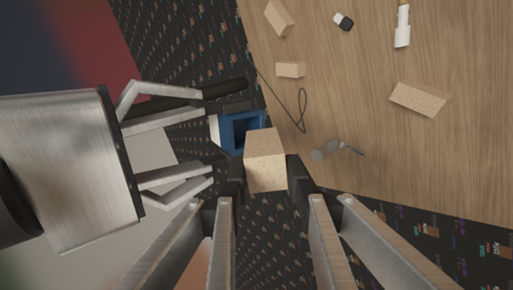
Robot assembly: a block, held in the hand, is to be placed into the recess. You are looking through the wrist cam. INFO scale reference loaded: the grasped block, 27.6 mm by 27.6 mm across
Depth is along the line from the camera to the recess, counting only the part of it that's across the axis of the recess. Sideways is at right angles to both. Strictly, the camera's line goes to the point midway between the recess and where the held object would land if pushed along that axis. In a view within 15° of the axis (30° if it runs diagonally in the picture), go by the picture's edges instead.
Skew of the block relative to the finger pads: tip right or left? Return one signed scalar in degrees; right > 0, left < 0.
0
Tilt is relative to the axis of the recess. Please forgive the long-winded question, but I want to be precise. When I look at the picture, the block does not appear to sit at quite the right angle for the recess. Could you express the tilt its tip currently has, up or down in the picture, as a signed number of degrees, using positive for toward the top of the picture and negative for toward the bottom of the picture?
+17°
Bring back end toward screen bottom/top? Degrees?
Toward screen top, 17°
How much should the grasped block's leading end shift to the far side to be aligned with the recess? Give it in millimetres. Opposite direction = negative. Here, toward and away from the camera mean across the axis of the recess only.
-1
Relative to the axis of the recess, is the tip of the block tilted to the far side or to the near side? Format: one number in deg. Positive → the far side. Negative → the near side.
28
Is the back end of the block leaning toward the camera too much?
Yes
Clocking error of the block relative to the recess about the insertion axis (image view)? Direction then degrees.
CCW 6 deg
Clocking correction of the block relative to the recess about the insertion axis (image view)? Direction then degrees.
CW 6 deg
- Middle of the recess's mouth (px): [248, 133]
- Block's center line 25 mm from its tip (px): [264, 153]
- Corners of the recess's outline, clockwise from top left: [233, 121], [260, 116], [261, 143], [236, 150]
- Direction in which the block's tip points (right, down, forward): [0.00, -0.38, 0.93]
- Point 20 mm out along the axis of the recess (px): [258, 138]
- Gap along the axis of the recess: 27 mm
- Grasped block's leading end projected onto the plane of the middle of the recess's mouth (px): [248, 135]
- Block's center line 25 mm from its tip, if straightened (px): [279, 151]
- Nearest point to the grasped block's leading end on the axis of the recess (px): [263, 140]
